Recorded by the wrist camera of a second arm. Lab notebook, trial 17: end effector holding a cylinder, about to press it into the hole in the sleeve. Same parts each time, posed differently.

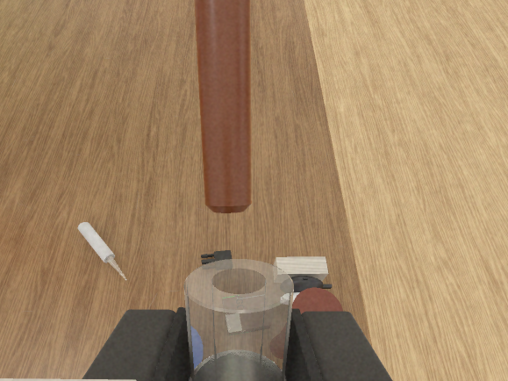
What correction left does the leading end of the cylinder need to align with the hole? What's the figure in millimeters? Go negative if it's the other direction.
-2
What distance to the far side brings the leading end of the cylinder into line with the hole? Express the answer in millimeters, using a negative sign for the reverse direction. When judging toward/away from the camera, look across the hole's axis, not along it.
-3
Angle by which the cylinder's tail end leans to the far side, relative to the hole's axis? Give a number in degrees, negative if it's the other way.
8
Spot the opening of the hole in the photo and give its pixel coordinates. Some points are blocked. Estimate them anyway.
[239, 280]
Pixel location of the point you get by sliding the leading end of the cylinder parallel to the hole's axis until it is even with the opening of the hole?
[228, 272]

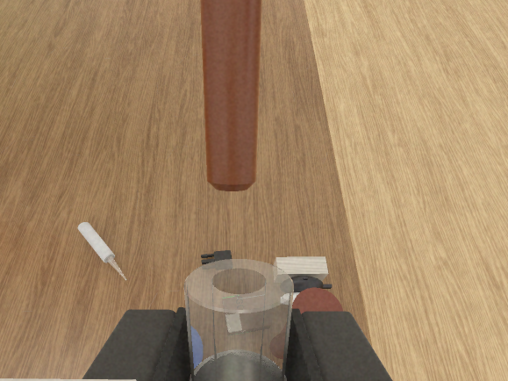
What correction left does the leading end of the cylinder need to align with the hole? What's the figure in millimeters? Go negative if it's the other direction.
-1
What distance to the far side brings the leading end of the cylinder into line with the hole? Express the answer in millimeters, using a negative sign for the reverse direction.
-2
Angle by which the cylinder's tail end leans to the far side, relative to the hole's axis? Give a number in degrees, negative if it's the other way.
0
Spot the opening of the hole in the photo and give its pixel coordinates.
[239, 280]
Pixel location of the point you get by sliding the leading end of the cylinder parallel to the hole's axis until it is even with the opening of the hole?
[231, 274]

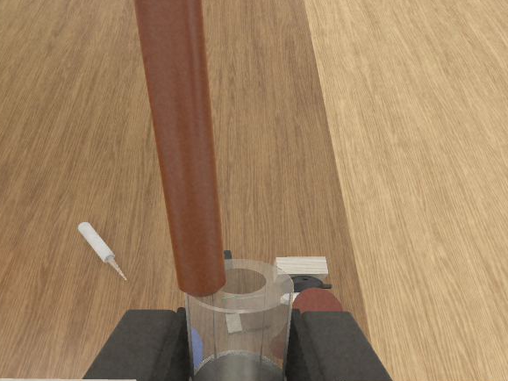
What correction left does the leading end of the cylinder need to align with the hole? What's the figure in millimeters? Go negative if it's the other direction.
-7
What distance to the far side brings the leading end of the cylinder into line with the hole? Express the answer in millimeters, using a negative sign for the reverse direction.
4
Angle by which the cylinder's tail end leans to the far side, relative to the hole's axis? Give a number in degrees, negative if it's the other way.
4
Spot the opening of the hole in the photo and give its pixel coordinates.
[239, 280]
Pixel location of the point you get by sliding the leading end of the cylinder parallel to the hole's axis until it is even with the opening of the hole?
[203, 291]
